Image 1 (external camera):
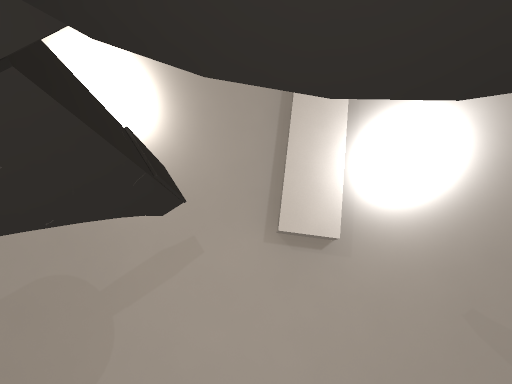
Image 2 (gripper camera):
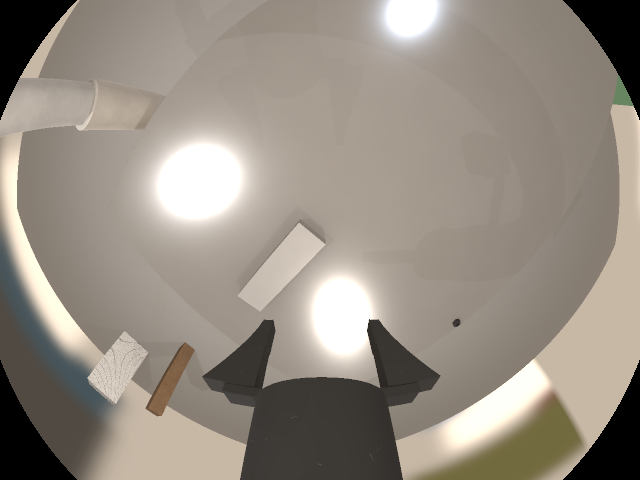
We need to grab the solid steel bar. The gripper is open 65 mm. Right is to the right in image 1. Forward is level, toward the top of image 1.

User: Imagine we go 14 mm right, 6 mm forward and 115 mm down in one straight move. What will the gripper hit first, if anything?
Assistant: The solid steel bar
